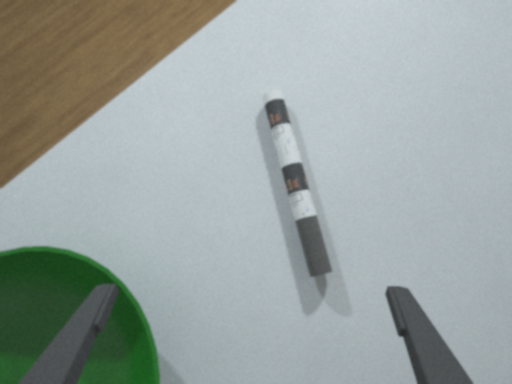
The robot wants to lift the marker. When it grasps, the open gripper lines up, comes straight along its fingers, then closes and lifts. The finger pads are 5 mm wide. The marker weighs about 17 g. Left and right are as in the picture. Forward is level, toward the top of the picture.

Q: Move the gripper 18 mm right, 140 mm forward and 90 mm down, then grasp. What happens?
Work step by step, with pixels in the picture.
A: Open fingertips: [210, 88] and [355, 85]
Their height above the table: 23 mm
Way in: clear.
Between the pads: nothing. They close 7 mm to the side of it.
Answer: The fingers miss it, and close on air.

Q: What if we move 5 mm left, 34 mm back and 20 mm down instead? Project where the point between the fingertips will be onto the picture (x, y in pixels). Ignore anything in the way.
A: [239, 367]

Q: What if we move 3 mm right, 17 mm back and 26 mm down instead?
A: [258, 325]

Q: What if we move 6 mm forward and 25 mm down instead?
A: [252, 273]

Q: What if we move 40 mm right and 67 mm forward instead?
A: [341, 129]

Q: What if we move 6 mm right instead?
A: [263, 288]

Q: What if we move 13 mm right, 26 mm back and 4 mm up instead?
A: [282, 362]
